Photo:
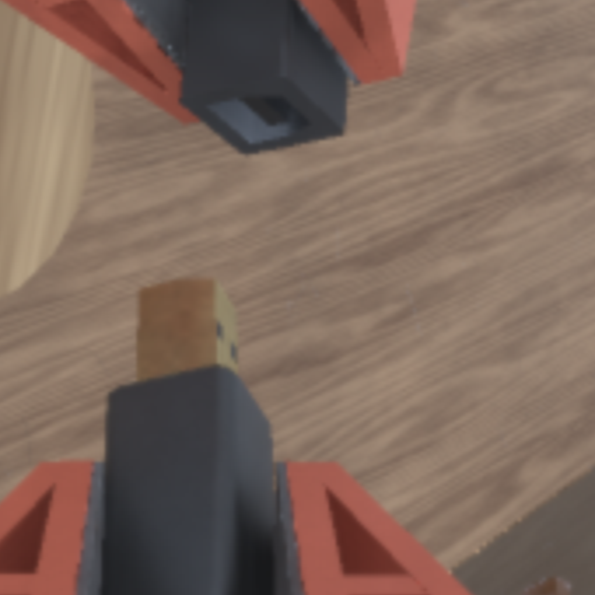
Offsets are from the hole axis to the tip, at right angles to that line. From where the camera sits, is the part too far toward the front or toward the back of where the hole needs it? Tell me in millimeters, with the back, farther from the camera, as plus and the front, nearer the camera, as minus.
-2.8 mm

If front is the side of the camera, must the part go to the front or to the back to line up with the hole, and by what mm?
To the back, 2.8 mm.

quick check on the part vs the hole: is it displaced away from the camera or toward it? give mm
toward the camera, 2.8 mm

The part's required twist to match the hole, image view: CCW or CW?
CCW

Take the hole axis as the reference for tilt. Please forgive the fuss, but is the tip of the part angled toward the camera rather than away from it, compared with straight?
No

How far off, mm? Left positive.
5.3 mm

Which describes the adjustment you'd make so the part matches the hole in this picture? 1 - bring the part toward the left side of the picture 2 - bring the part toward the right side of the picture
2

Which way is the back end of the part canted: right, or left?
It's canted right.
